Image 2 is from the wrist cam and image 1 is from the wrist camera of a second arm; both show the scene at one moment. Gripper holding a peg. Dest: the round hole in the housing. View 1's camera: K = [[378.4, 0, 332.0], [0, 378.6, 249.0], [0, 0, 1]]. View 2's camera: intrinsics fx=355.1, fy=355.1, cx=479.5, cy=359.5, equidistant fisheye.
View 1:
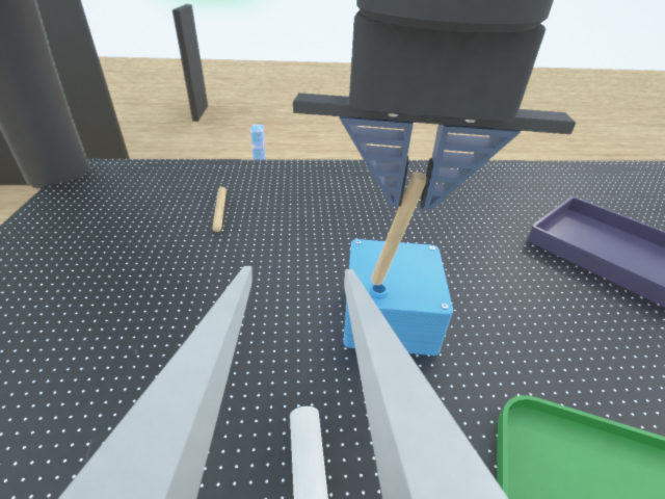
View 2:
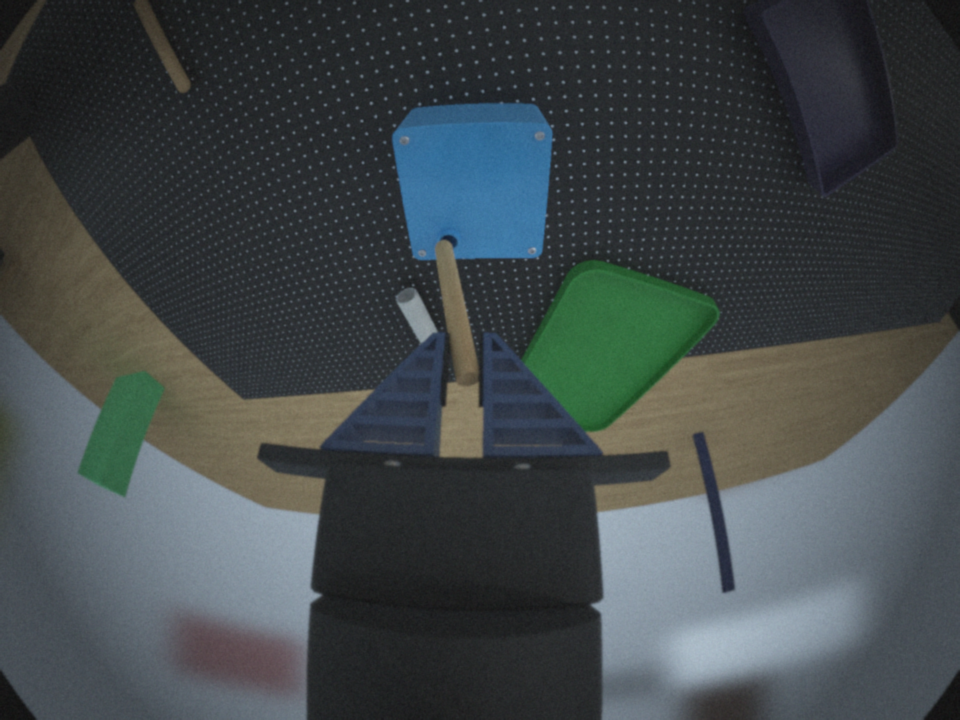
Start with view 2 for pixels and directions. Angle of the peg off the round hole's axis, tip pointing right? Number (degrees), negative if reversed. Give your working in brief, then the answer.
Tip at x=442, y=244
50 mm back along its center line: x=456, y=315
If it were straight, that would be at x=432, y=317
The difference has a component of 23.6 px right
At about 2.57 px/mm, that's 23.6 / 2.57 = 9.2 mm
Its tail end leans asin(9.2 / 50) = 11° that way, so its tip points left
Answer: -11

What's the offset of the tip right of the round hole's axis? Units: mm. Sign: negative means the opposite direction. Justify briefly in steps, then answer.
Tip at x=442, y=244, round hole at x=448, y=242
Gap along the axis ≈ 3.0 mm
Pushed straight in, it lands at x=443, y=240
Its miss has a component of 5.4 px left
Scale that way ≈ 2.01 px/mm
Offset = 5.4 / 2.01 = 2.7 mm
Answer: -2.7
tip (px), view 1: x=375, y=282
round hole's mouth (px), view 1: x=379, y=288
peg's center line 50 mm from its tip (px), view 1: x=401, y=221
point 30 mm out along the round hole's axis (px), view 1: x=384, y=252
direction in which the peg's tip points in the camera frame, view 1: [-0.22, 0.76, 0.61]
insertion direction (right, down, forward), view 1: [-0.04, 0.79, 0.61]
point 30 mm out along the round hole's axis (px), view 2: x=443, y=281
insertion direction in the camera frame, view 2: [0.01, -0.80, 0.60]
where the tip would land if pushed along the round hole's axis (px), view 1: x=375, y=286

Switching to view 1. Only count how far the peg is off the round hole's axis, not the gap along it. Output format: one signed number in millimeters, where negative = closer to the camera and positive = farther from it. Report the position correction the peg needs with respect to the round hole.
-1.1

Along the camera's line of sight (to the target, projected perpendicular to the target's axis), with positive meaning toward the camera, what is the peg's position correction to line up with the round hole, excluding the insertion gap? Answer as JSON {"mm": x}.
{"mm": 1.1}
